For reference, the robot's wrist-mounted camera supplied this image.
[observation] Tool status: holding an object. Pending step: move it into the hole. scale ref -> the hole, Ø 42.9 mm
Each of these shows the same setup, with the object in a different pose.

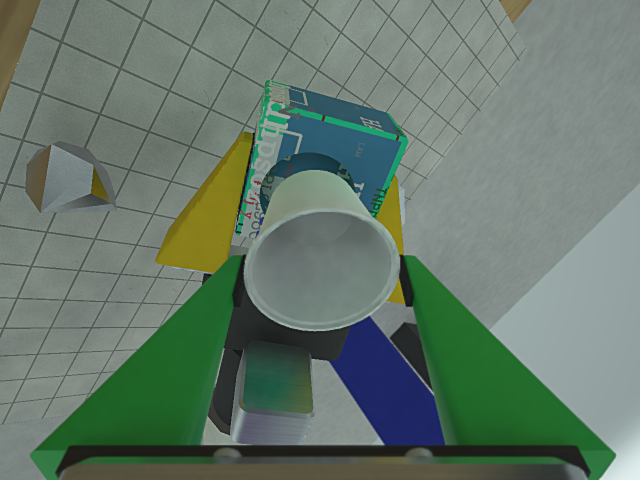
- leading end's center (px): [313, 210]
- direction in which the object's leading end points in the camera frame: [-0.10, -0.55, 0.83]

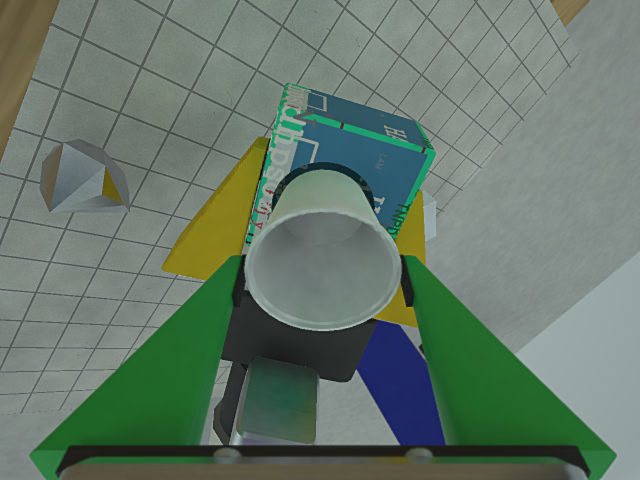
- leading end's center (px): [323, 210]
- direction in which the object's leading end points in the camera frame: [0.00, -0.55, 0.83]

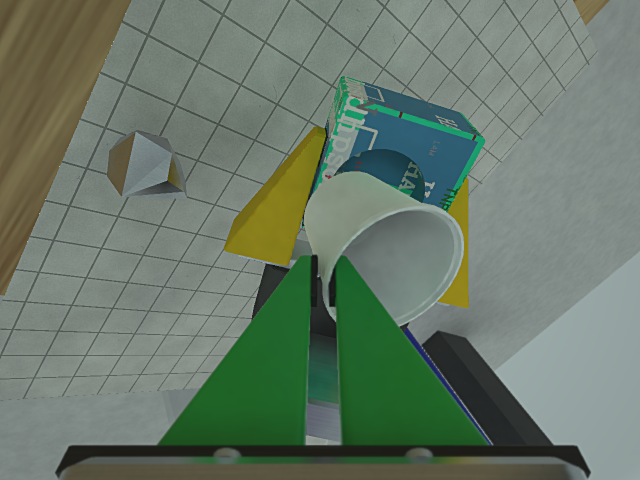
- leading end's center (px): [346, 212]
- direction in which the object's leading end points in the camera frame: [-0.35, -0.52, 0.78]
